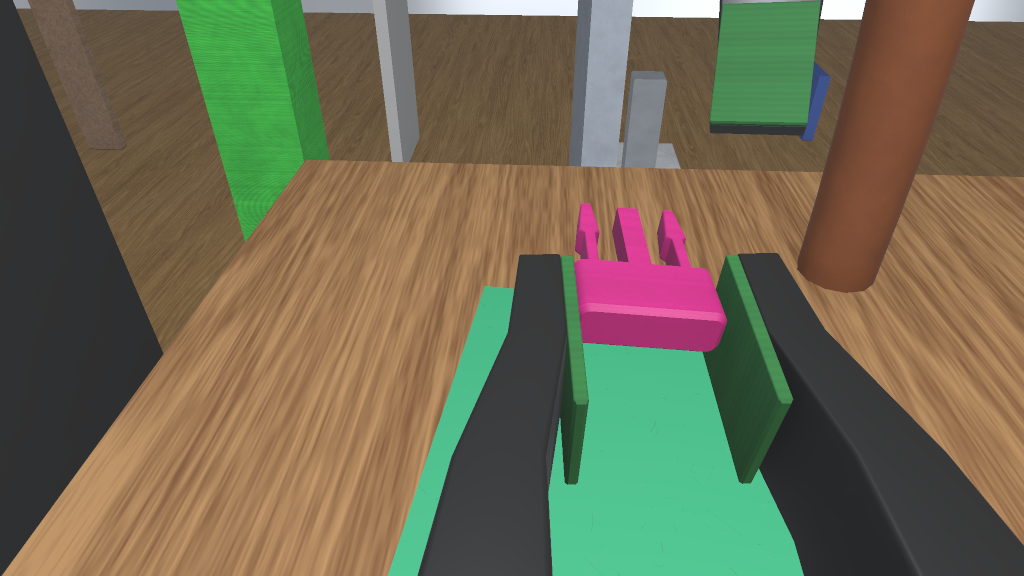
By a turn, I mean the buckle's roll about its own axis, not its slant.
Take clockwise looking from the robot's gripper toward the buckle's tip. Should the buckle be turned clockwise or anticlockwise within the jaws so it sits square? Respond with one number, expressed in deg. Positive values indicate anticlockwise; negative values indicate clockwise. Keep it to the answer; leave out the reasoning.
5

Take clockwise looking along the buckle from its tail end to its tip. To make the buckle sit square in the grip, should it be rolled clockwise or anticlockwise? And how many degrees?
5° anticlockwise

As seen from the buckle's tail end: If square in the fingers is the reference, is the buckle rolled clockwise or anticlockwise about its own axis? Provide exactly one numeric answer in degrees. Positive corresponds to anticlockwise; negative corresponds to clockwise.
-5

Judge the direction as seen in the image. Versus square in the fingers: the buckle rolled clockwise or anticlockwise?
clockwise

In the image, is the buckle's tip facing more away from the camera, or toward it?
away
